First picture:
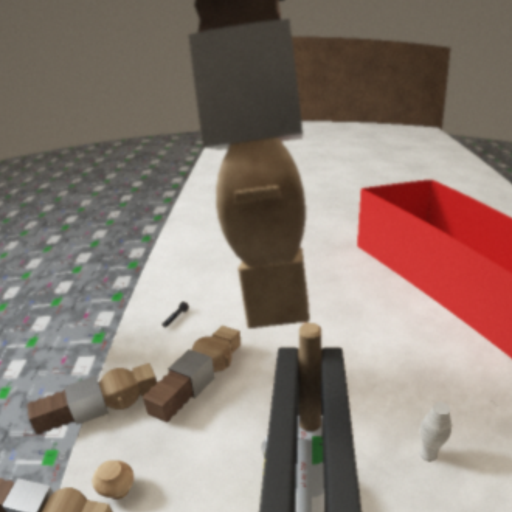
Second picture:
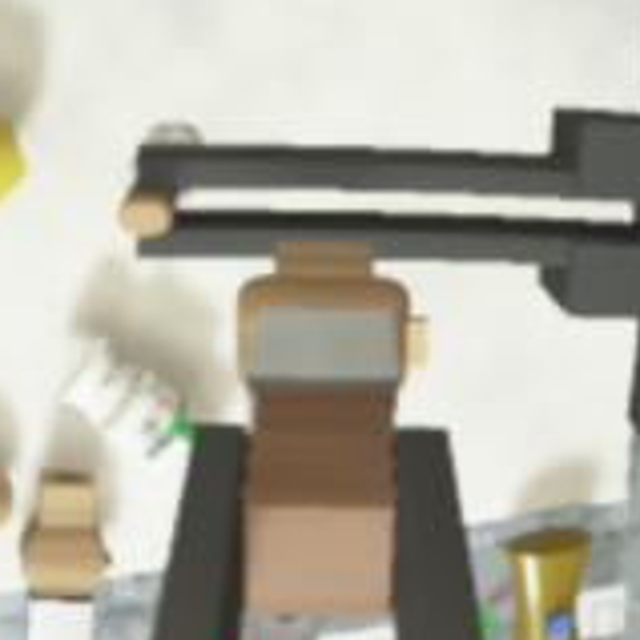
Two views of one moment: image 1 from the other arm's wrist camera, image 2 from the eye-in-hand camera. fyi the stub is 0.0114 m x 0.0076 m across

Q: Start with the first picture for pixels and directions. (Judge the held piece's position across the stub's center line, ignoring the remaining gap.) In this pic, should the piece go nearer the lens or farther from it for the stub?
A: Farther
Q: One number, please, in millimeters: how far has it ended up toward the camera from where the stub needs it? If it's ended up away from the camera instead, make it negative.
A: +35.8 mm
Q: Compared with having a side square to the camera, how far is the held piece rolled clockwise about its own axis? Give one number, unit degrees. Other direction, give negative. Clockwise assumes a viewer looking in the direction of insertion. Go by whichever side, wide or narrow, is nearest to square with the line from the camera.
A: 4.4
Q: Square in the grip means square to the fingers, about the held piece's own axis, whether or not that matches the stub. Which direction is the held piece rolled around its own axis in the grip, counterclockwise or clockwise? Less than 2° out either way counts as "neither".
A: neither
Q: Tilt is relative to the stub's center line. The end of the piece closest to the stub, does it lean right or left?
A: It leans right.
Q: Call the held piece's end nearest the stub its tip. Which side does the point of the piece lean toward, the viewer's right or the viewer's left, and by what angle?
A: The viewer's right, 6.2°
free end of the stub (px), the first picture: (310, 327)
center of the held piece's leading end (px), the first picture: (279, 314)
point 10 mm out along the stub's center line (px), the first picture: (310, 298)
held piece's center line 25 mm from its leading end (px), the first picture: (266, 212)
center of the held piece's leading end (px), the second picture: (323, 277)
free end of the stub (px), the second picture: (143, 217)
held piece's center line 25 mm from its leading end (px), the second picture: (323, 328)
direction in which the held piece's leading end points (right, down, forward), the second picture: [0.02, -0.53, 0.85]
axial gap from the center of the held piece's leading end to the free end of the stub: 18.1 mm
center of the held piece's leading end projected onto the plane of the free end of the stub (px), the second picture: (319, 255)
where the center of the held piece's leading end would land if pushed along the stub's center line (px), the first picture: (281, 379)
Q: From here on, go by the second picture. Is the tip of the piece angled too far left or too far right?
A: Too far right
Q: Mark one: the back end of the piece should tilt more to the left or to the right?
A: right
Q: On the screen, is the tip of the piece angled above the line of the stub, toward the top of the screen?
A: Yes
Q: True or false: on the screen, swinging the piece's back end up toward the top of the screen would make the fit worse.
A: False
